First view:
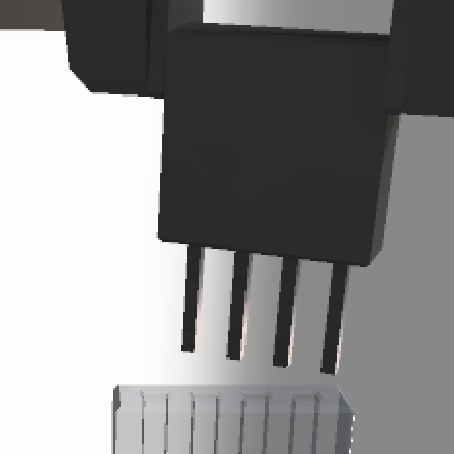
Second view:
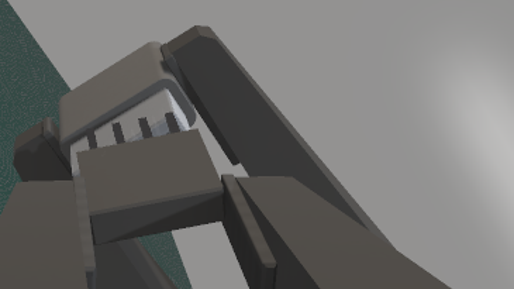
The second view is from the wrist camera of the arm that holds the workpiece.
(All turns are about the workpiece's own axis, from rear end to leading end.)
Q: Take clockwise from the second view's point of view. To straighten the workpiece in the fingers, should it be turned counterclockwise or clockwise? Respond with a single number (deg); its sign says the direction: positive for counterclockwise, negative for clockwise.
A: -10
